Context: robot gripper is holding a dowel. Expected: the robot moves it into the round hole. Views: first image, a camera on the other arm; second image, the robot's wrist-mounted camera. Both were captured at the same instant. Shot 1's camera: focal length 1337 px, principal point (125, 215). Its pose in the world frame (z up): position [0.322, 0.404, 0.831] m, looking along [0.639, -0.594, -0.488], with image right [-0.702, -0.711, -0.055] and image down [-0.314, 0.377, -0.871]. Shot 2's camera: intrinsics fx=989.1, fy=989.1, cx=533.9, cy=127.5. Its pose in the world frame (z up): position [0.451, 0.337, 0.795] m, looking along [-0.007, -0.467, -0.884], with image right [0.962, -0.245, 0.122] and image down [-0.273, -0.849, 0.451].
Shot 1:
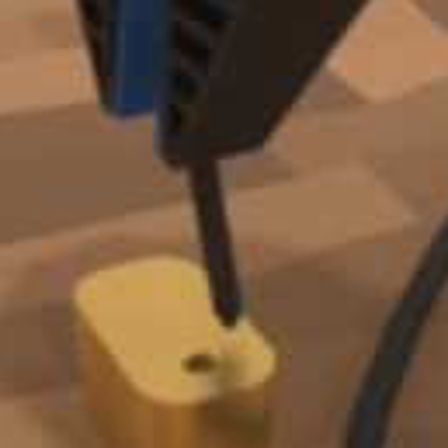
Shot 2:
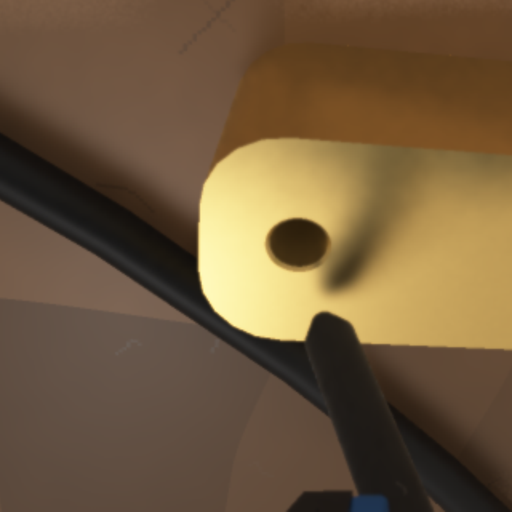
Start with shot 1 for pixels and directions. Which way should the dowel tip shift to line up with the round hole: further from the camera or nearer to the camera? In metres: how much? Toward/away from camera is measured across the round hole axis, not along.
0.0049 m nearer
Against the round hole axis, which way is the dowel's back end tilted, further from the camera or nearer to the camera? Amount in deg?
15° further
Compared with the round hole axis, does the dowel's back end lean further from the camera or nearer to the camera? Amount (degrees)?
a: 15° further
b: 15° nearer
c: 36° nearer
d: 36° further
a
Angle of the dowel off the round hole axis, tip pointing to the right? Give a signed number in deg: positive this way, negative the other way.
8
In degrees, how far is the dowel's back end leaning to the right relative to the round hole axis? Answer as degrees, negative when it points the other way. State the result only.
-8
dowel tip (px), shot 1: (231, 326)
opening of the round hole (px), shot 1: (199, 361)
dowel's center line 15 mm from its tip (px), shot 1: (213, 226)
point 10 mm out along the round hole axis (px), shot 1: (197, 301)
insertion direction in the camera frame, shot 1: [0.05, 0.87, 0.49]
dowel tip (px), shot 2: (322, 320)
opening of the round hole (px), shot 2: (298, 245)
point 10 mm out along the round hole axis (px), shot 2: (286, 316)
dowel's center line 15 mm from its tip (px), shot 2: (369, 436)
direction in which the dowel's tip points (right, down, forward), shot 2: [-0.41, -0.43, 0.80]
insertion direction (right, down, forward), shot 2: [-0.12, -0.45, 0.88]
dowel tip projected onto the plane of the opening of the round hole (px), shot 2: (324, 303)
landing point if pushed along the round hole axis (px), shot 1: (231, 341)
